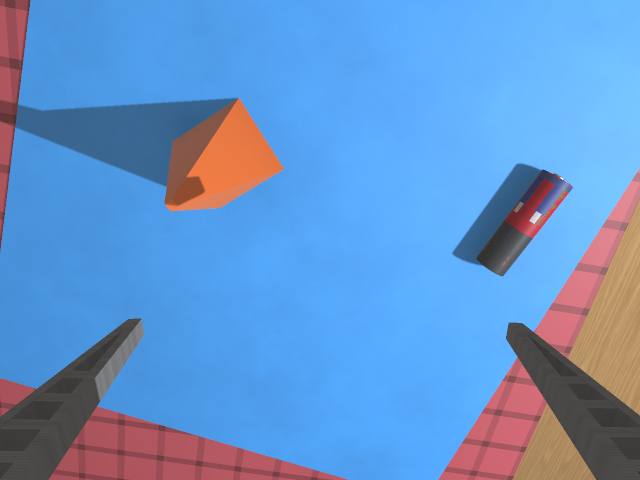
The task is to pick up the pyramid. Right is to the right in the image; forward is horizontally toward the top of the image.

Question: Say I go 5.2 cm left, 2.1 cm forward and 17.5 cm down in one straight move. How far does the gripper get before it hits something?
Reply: About 17.5 cm
